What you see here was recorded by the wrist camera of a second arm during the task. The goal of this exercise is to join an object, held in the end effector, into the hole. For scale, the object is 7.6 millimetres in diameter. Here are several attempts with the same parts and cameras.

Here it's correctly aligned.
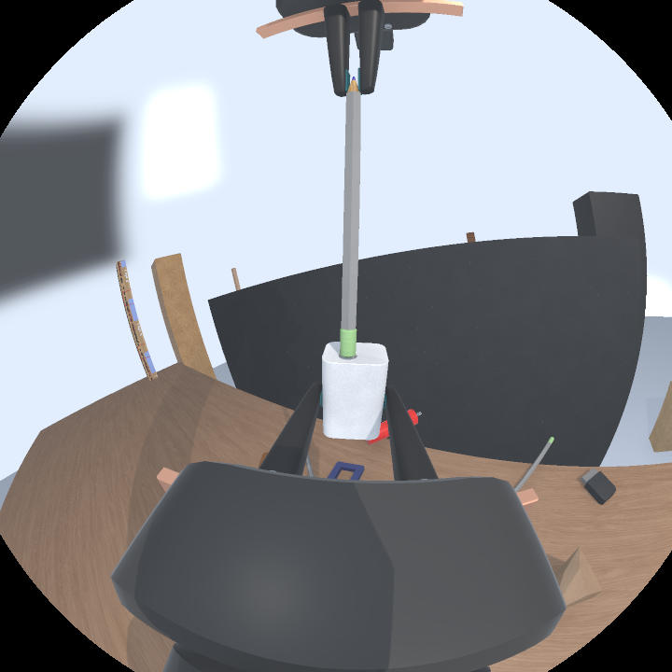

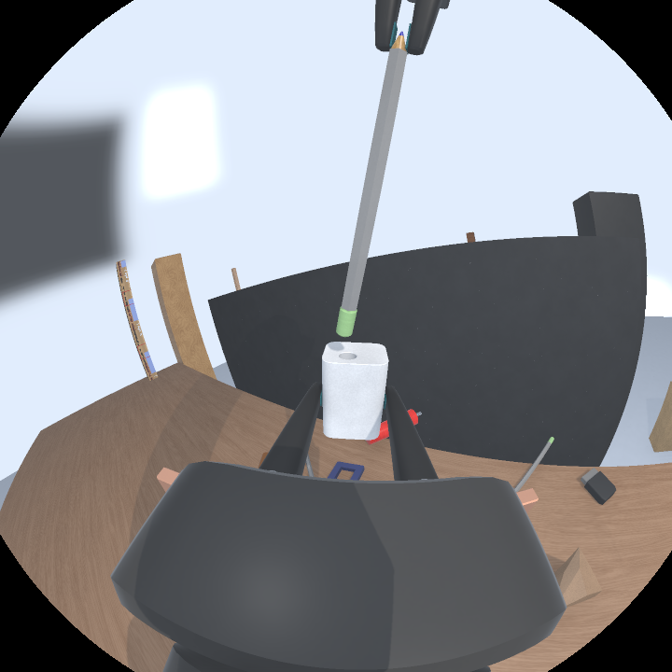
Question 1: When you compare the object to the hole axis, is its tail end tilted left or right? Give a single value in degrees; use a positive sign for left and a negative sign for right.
-8

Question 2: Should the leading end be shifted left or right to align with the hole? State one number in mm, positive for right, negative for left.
2.2
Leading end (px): (343, 333)
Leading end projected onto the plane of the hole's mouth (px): (343, 354)
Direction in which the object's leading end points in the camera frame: [-0.16, 0.82, 0.54]

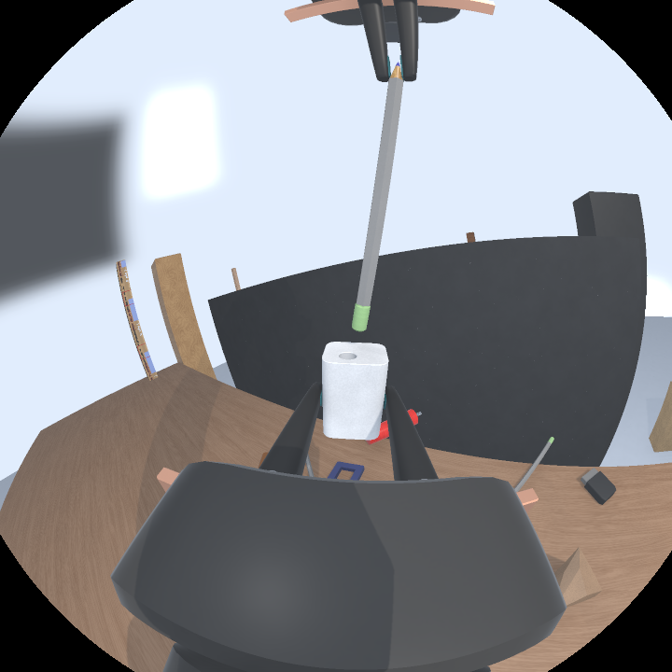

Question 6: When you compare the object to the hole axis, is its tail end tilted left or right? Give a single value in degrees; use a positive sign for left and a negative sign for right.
-6

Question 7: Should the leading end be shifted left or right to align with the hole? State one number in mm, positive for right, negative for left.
-4.9
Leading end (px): (358, 329)
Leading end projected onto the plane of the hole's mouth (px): (357, 346)
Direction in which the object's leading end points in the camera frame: [-0.12, 0.88, 0.46]

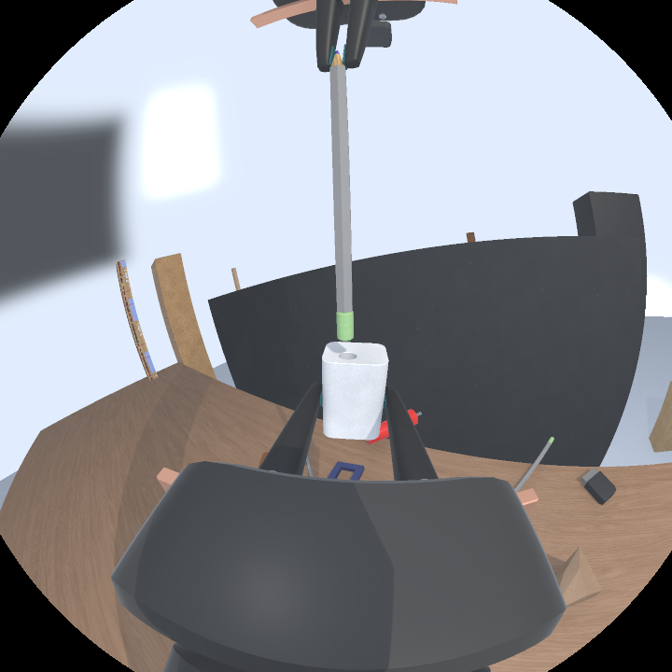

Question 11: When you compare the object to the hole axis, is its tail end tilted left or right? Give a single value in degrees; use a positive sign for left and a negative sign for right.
3

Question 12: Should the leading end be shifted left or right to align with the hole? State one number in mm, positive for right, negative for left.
1.3
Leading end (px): (345, 338)
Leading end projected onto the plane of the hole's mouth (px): (344, 356)
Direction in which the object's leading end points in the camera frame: [0.03, 0.91, 0.42]

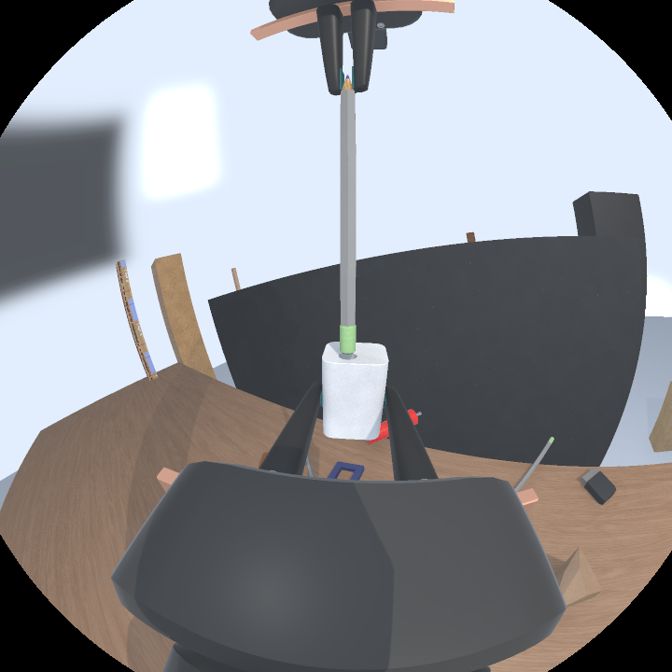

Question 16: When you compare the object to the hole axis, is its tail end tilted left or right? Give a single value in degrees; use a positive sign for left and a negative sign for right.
1

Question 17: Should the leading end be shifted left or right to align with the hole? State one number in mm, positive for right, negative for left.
0.1
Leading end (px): (347, 352)
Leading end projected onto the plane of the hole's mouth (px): (347, 355)
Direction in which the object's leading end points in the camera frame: [0.00, 0.94, 0.34]
